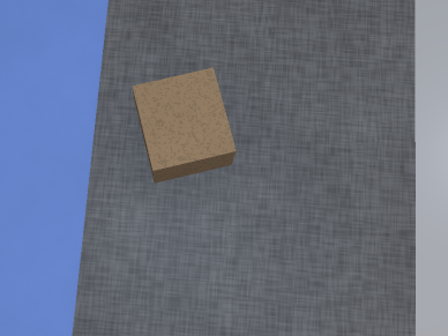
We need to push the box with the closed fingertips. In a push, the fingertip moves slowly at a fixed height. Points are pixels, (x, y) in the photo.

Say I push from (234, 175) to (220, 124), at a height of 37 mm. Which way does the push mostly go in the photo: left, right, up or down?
up

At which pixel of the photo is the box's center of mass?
(183, 126)

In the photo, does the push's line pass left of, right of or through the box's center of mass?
Right of it

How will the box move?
It slides, and turns counterclockwise by about 30° (seen from above).
